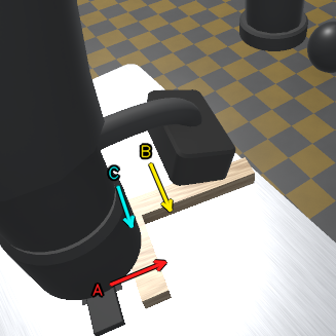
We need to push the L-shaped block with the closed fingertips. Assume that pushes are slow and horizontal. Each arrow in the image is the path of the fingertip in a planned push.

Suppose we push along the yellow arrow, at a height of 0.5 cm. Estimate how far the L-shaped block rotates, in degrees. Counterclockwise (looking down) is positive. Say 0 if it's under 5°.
0
